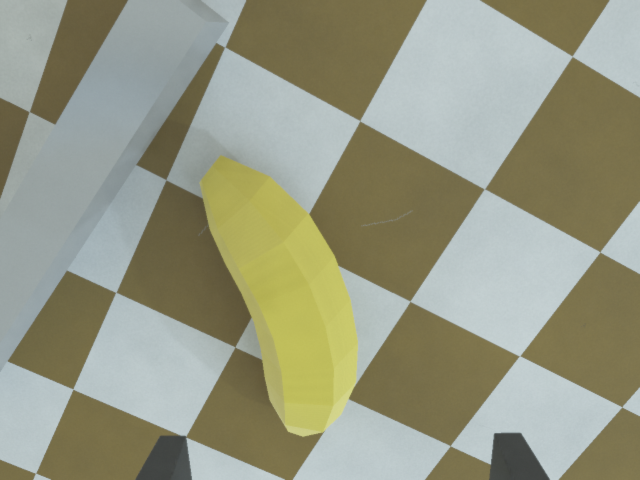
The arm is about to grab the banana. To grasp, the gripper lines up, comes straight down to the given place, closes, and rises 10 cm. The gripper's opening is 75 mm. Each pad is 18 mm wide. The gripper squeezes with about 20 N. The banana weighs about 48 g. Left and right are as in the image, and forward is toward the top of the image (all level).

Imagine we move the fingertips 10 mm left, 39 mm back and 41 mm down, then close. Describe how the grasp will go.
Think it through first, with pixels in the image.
Open fingertips: (198, 466) and (417, 465)
Their height above the table: 20 mm
Way in: clear.
Between the pads: nothing. They close 5 mm to the side of it.
Answer: The fingers miss it, and close on air.
